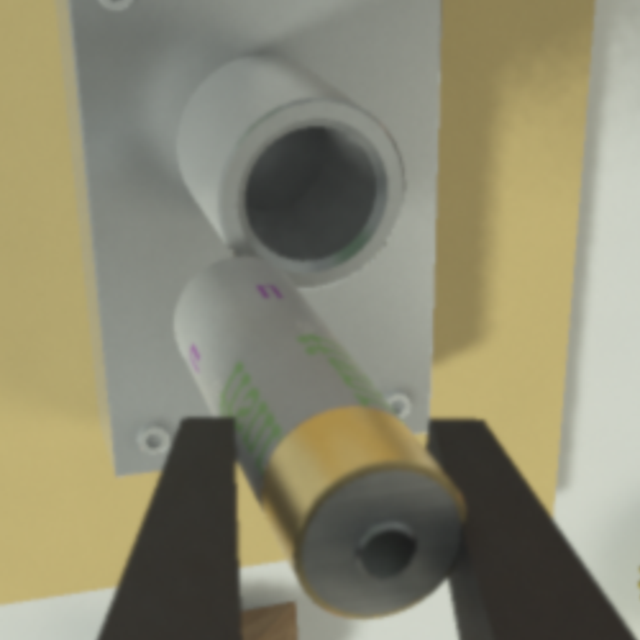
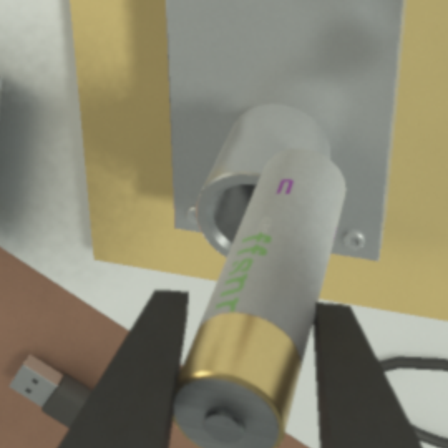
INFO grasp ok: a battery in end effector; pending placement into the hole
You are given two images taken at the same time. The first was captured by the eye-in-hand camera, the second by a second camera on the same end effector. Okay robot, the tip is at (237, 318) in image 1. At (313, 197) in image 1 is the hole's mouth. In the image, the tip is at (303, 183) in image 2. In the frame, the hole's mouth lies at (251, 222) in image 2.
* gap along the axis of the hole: 2 mm
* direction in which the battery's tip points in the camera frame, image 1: [-0.22, -0.47, 0.86]
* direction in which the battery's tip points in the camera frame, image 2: [0.26, -0.43, 0.87]
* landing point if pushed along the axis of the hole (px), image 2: (306, 175)
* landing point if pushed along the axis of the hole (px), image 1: (232, 310)
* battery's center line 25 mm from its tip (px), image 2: (271, 281)

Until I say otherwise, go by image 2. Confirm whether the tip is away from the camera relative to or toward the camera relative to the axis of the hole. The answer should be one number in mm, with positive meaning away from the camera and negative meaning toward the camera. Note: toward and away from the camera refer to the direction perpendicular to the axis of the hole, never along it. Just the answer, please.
-14
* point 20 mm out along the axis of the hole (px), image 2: (222, 297)
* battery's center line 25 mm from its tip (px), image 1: (297, 412)
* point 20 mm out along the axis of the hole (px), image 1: (369, 255)
